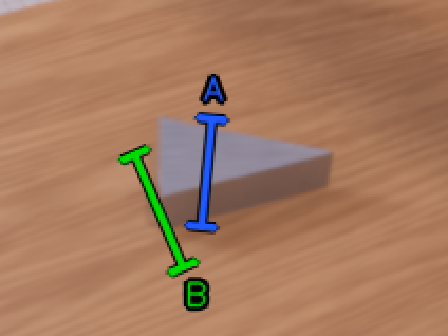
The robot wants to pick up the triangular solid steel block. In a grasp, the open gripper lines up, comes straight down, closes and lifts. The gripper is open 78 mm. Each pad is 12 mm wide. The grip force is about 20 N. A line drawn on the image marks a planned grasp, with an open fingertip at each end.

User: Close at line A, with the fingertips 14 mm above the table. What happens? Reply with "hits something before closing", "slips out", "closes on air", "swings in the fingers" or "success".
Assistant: success
